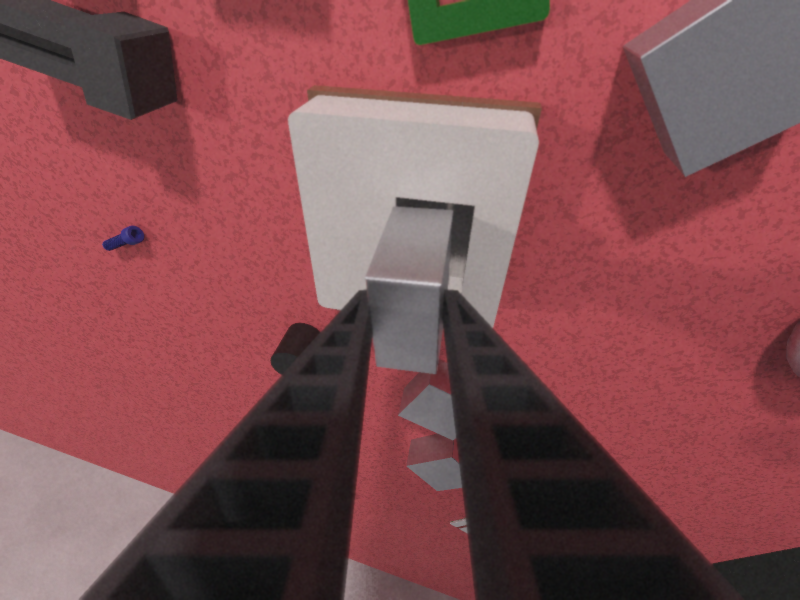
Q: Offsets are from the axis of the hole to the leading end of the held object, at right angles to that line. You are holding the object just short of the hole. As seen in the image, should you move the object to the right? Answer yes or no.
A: Yes
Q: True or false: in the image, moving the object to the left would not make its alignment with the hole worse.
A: False
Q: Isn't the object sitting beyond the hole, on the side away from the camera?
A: No
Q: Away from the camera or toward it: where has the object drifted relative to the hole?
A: Toward it
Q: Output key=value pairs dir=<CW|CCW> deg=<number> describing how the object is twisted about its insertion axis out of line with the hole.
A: dir=CCW deg=2.5
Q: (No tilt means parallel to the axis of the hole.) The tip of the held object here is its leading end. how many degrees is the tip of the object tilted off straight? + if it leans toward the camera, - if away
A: +1.7°
